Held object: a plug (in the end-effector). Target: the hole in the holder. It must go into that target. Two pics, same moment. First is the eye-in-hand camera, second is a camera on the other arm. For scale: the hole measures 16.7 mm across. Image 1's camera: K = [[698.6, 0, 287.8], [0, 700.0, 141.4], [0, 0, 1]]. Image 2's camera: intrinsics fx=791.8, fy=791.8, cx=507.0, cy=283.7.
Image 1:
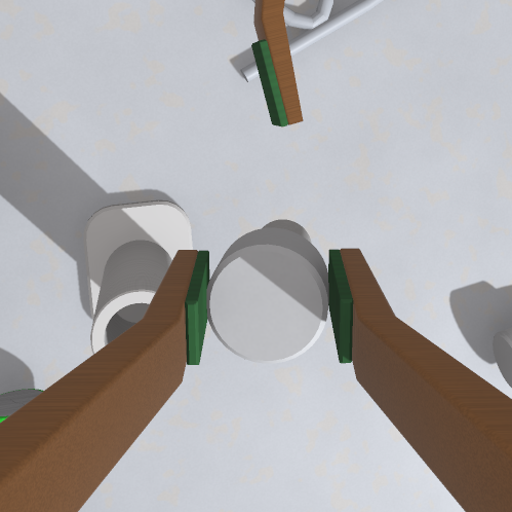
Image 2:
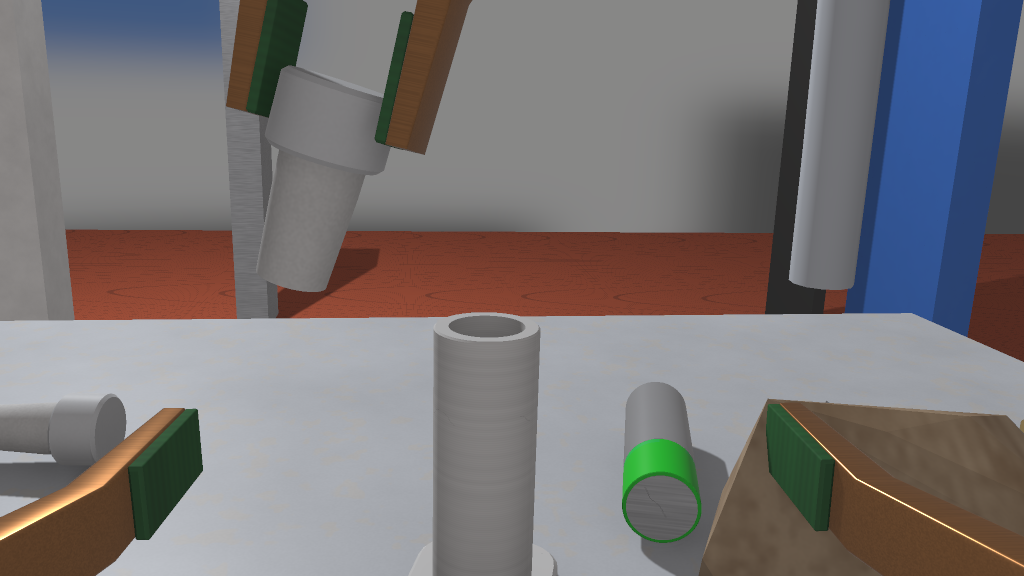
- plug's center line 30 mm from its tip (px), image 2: [332, 129]
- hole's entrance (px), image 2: [487, 326]
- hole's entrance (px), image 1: [139, 336]

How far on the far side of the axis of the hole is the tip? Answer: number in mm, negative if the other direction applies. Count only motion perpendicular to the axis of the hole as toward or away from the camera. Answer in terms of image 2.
-9.5

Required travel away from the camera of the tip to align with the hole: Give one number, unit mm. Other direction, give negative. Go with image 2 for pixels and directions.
9.5
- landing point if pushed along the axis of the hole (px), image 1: [272, 237]
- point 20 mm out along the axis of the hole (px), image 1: [139, 366]
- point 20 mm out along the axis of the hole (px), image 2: [488, 234]
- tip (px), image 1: [283, 247]
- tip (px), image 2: [291, 278]
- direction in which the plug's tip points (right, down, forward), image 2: [-0.31, 0.93, 0.22]
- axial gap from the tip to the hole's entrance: 13.0 mm

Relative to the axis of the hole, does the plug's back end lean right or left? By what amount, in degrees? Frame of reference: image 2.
right, 16°
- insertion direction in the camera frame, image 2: [-0.03, 0.97, 0.23]
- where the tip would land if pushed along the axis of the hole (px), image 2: [294, 342]

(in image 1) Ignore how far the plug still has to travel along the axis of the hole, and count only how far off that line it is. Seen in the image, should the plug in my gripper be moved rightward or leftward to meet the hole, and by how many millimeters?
Leftward, 39.1 mm

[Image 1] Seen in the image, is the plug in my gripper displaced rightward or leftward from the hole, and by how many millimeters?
Rightward, 39.1 mm

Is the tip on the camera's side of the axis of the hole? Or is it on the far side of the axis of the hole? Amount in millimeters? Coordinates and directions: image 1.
camera's side, 11.1 mm

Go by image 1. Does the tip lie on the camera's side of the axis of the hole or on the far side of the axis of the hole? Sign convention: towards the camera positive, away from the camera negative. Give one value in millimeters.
11.1
